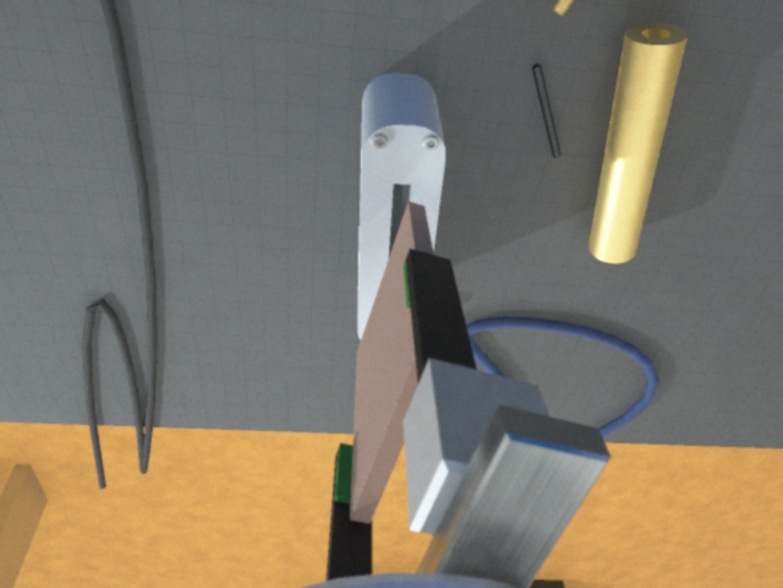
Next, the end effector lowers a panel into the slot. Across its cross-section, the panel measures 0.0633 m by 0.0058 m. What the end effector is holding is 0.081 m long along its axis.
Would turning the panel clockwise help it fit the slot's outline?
No.

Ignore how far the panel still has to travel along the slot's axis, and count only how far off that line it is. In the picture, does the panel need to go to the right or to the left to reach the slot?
It needs to go to the right.

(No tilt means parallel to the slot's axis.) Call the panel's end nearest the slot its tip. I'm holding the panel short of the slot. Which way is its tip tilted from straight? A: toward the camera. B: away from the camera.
B

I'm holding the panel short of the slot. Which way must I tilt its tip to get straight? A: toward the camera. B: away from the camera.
A
